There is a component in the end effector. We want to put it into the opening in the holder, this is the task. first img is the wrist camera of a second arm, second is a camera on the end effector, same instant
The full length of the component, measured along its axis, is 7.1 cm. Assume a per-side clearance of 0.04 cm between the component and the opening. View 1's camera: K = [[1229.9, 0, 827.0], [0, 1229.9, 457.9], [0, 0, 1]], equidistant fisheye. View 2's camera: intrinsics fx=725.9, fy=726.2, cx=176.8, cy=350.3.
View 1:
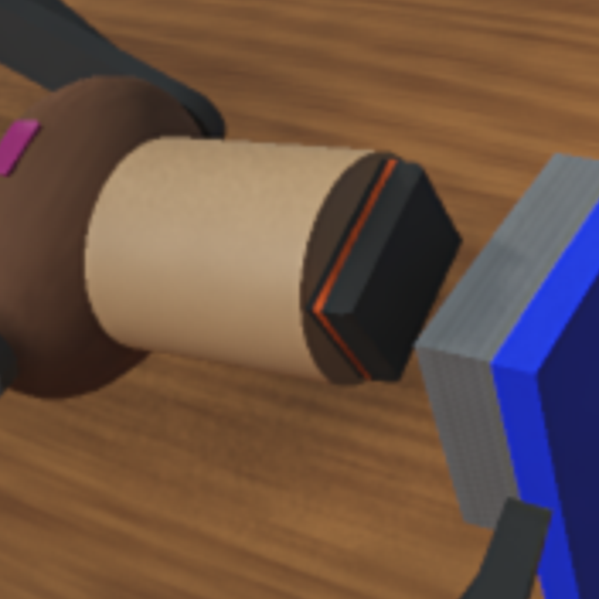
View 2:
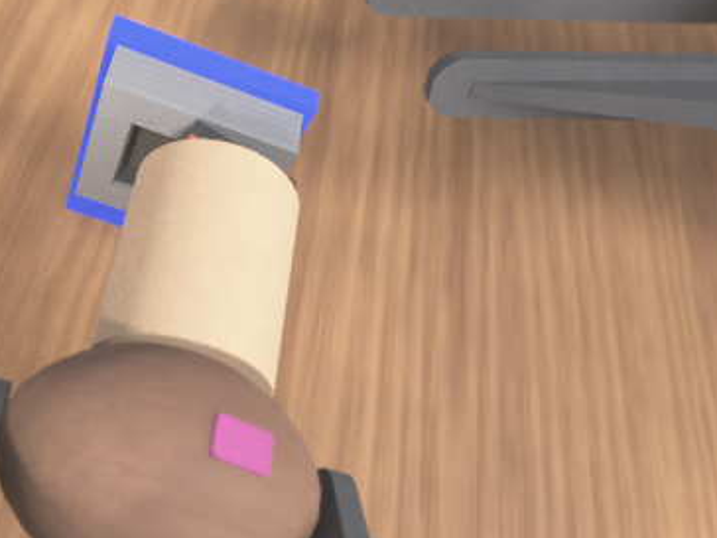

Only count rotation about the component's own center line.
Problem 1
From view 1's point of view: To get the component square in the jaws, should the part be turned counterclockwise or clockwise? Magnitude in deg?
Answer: clockwise, 16 degrees
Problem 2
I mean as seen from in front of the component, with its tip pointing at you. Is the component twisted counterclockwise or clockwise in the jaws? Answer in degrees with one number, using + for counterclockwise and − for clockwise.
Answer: 16
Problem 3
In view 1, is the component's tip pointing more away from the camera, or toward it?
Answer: toward
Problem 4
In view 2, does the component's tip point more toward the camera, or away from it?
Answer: away
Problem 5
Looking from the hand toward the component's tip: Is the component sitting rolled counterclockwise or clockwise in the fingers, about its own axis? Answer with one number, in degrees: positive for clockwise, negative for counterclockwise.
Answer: 16
